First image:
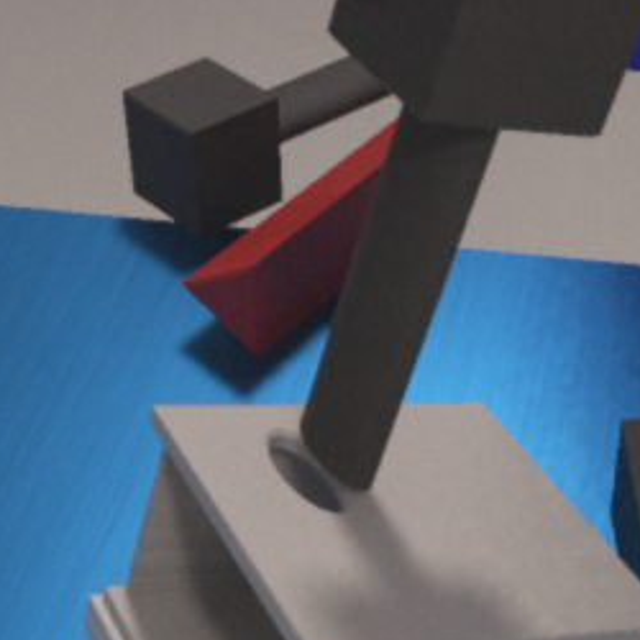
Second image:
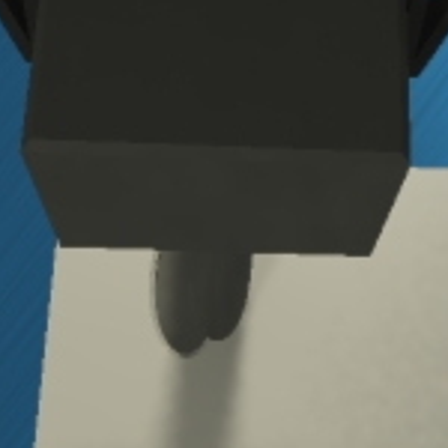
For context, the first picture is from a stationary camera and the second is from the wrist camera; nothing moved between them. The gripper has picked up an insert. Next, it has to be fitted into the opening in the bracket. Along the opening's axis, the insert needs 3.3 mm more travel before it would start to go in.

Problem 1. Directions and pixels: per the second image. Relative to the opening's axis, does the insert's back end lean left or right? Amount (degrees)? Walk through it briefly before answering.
Tip at (220, 269)
50 mm back along its center line: (221, 184)
If it were straight, that would be at (221, 184)
The difference has a component of 0.0 px right
At about 6.67 px/mm, that's 0.0 / 6.67 = 0.0 mm
Its back end leans asin(0.0 / 50) = 0° that way
=> 0°
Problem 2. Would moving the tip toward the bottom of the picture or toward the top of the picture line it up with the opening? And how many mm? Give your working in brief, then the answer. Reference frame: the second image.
Tip at (220, 269), opening at (188, 278)
Gap along the axis ≈ 3.3 mm
Pushed straight in, it lands at (220, 273)
Its miss has a component of 5.4 px toward the top of the picture
Scale that way ≈ 5.21 px/mm
Offset = 5.4 / 5.21 = 1.0 mm
=> down, 1.0 mm
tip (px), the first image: (335, 452)
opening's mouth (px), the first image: (308, 469)
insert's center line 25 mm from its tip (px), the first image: (371, 348)
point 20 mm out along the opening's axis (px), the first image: (335, 386)
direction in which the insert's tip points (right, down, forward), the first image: [-0.25, 0.79, 0.55]
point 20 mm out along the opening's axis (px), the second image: (186, 250)
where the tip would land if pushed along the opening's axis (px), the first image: (331, 465)
